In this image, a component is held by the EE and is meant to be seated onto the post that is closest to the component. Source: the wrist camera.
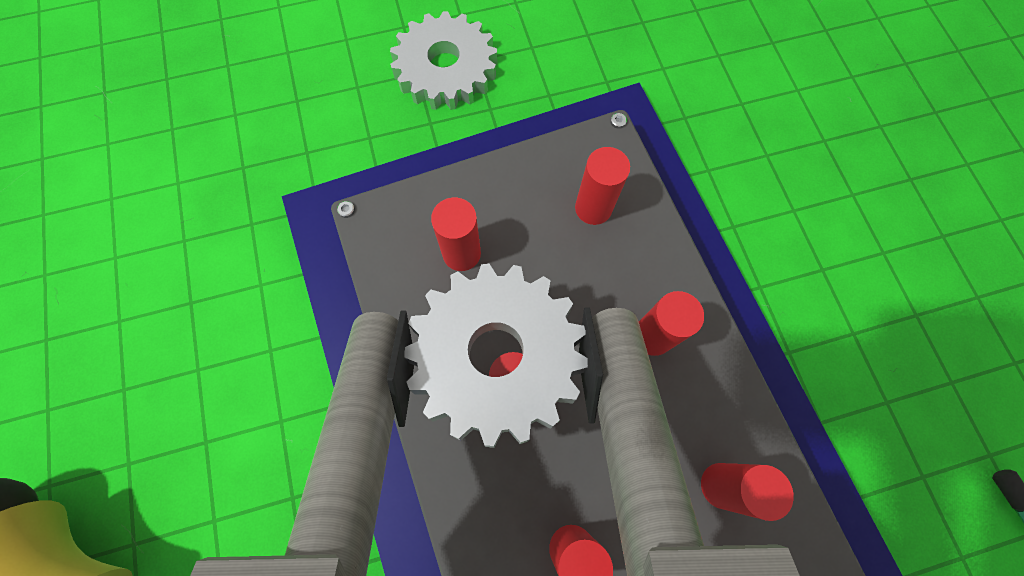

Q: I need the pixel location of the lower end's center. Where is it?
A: x=496, y=355

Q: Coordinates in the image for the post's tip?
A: x=513, y=376

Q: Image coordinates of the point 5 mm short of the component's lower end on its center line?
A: x=495, y=351

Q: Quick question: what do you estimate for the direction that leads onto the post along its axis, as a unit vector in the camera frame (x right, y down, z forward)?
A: [-0.01, 0.30, 0.96]

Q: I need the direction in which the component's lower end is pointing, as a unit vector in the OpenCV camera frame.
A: [-0.01, 0.33, 0.94]

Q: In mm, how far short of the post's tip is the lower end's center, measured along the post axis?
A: Can't tell exactly from nearly end-on: about 0 to 8 mm. A look from the side would settle it.

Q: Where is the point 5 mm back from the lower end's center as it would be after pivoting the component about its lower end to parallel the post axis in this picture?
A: x=495, y=352

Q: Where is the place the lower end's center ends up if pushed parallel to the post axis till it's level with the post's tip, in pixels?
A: x=496, y=359

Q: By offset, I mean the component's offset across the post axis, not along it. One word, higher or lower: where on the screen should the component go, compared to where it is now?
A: lower

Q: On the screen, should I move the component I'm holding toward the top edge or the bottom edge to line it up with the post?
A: bottom
